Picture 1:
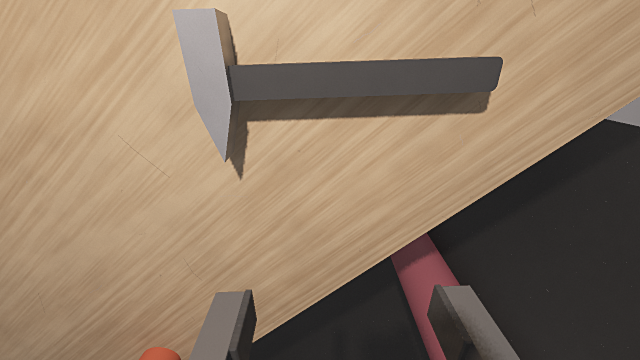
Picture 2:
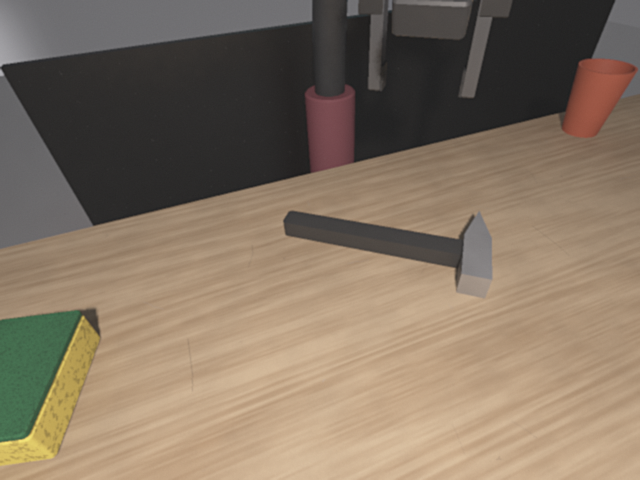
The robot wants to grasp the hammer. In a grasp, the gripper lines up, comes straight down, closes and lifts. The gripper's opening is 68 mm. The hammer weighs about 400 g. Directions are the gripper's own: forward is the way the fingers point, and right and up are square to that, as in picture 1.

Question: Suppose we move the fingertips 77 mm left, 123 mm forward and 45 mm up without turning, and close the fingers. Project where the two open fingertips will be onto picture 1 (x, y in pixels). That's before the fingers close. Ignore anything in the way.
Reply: (174, 118) and (268, 117)

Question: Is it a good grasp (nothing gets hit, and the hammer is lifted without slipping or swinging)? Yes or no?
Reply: Yes

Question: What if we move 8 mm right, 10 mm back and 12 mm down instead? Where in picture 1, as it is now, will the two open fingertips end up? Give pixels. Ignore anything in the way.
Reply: (273, 348) and (454, 342)

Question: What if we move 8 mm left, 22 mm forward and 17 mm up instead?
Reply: (242, 233) and (398, 229)
